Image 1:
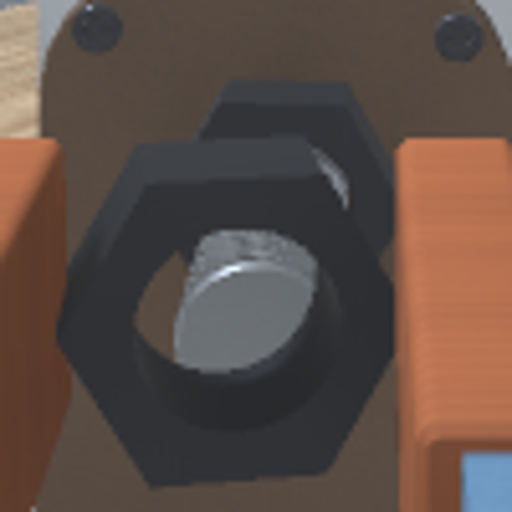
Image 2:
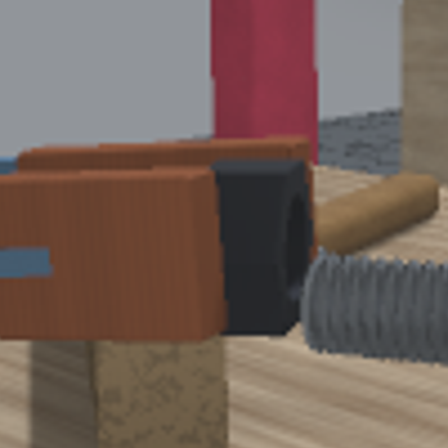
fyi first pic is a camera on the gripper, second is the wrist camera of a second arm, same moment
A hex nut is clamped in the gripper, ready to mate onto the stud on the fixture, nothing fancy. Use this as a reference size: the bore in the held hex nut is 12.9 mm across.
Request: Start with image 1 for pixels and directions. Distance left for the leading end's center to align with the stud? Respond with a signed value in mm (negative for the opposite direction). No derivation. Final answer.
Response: -3.4
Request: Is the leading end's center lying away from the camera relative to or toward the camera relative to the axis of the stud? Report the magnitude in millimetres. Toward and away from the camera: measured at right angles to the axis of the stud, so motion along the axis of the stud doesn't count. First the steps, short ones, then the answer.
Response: Image 1: leading end at (220, 278), stud at (256, 344)
Image 2: leading end at (296, 247), stud at (318, 302)
Let g be the gap along the axis, d the offset away from image 1's camera, and s the offset to the right in image 1
s ≈ -3.4 mm
In image 1 it looks -3.8 mm out along the axis: 0.35 g + 0.94 d + 0.03 s = -3.8
In image 2 it looks 3.1 mm out along the axis: 0.93 g - 0.16 d + 0.32 s = 3.1
Solving: g = 3.6 mm, d = -5.3 mm
Answer: toward, 5.3 mm
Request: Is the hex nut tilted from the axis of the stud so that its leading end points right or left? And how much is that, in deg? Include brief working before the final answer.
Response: Leading end at (220, 278)
10 mm back along its center line: (238, 330)
If it were straight, that would be at (207, 330)
The difference has a component of 30.1 px right
At about 16.16 px/mm, that's 30.1 / 16.16 = 1.9 mm
Its tail end leans asin(1.9 / 10) = 11° that way, so its leading end points left
Answer: left, 11°
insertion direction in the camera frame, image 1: [0.01, -0.08, 1.00]
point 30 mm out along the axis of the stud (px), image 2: (91, 282)
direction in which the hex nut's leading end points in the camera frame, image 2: [0.95, 0.04, -0.30]
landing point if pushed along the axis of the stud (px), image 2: (325, 249)
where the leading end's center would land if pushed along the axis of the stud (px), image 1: (225, 261)
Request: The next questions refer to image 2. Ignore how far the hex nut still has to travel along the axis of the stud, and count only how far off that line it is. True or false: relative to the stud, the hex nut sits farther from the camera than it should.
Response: True
